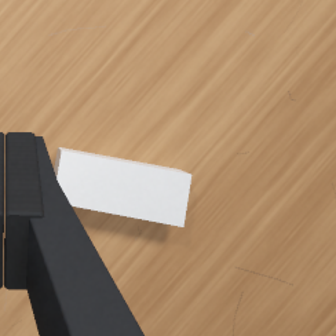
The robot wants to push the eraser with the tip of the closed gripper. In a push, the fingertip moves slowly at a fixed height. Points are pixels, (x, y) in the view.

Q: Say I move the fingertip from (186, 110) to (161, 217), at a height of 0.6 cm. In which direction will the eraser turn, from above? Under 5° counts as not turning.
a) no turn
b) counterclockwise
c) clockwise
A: c
